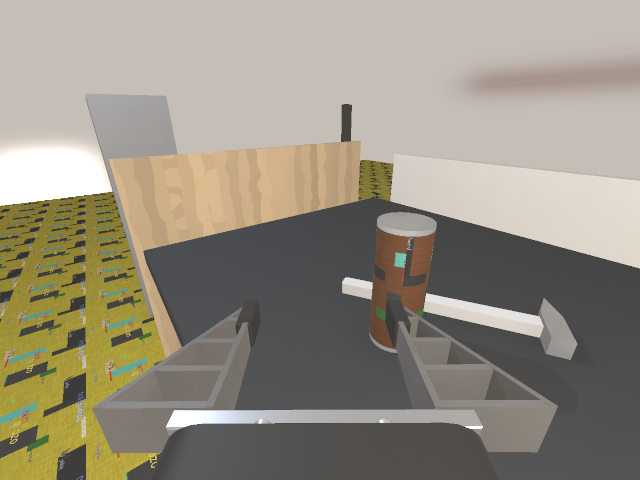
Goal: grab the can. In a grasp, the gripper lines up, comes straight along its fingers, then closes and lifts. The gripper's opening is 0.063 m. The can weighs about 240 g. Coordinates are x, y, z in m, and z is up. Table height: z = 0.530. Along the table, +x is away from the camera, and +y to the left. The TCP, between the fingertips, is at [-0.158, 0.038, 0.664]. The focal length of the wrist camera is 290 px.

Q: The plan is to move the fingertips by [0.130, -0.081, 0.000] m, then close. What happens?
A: It's held firmly, and lifts cleanly.

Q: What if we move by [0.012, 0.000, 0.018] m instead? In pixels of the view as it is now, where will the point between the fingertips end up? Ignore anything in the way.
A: [322, 268]

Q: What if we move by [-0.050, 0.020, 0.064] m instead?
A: [244, 226]
